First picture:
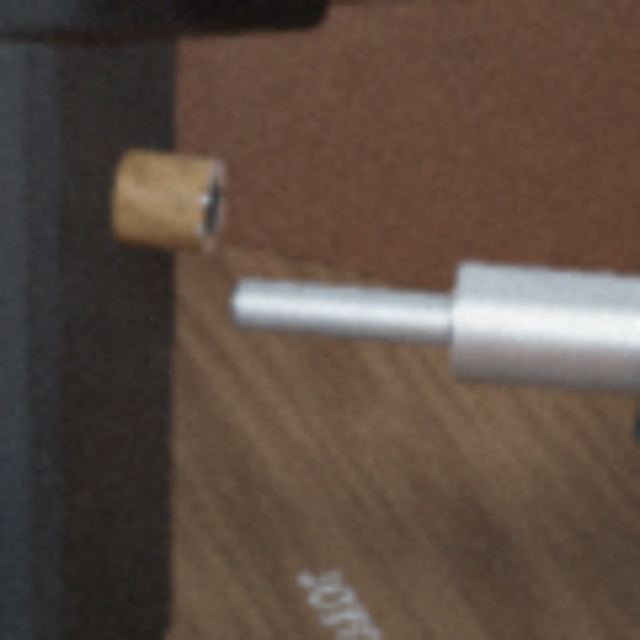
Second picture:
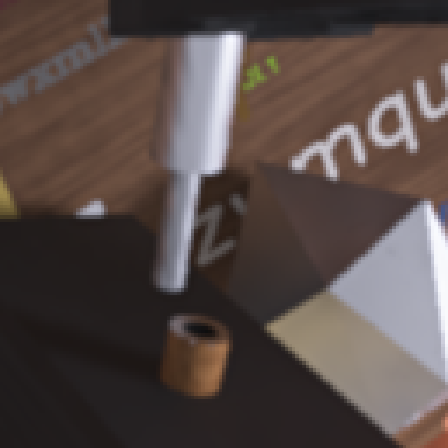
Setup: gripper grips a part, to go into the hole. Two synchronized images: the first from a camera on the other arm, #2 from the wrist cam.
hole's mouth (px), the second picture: (200, 330)
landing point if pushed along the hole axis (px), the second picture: (164, 299)
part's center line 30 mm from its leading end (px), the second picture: (200, 68)
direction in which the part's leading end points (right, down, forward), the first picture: [-0.98, -0.08, 0.16]
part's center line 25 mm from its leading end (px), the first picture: (547, 330)
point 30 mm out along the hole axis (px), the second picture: (247, 104)
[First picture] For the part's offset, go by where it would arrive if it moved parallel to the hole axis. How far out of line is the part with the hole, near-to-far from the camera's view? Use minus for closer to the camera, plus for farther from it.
+4 mm
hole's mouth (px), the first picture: (212, 207)
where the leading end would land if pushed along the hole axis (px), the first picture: (212, 301)
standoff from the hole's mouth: 2 mm
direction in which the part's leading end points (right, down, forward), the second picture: [-0.10, 0.94, 0.33]
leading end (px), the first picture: (233, 304)
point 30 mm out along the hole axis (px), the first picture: (592, 253)
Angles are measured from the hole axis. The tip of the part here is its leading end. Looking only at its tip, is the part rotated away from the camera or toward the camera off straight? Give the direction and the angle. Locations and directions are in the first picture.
Toward the camera, 3°
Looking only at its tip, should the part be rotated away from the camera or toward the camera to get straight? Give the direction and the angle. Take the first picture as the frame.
Away from the camera, 3°
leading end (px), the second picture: (166, 286)
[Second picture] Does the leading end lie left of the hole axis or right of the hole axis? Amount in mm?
left, 5 mm
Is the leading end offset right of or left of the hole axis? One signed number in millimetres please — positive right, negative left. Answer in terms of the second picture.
-5
